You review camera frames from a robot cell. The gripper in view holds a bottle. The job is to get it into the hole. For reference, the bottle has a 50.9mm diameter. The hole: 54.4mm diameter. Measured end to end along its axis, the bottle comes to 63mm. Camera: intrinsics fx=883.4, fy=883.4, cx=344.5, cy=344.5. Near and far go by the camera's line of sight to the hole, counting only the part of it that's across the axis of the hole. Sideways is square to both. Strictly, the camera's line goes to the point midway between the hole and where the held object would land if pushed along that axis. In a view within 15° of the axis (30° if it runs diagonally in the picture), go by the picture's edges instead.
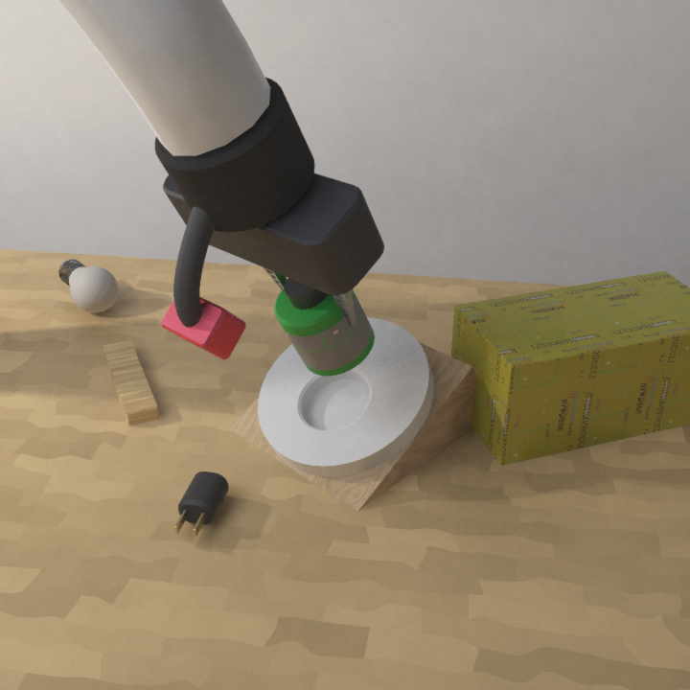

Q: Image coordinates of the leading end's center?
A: [339, 348]
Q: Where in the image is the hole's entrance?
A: [334, 397]
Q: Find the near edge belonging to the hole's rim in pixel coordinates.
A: [347, 423]
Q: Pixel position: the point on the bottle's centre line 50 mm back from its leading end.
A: [310, 296]
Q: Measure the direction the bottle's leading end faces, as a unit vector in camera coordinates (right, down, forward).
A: [0.36, 0.65, 0.67]
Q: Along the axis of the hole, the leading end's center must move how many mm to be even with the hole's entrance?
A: 70.6 mm
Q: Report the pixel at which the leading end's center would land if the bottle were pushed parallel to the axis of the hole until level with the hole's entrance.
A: [370, 406]
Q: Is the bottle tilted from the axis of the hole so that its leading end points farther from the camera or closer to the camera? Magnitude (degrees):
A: Closer, 5 deg
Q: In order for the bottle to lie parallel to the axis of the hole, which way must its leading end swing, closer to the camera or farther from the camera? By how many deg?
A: Farther, 5 deg
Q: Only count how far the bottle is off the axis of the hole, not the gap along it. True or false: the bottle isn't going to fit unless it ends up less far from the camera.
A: False
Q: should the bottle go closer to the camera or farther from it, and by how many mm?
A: farther from the camera, 24.2 mm
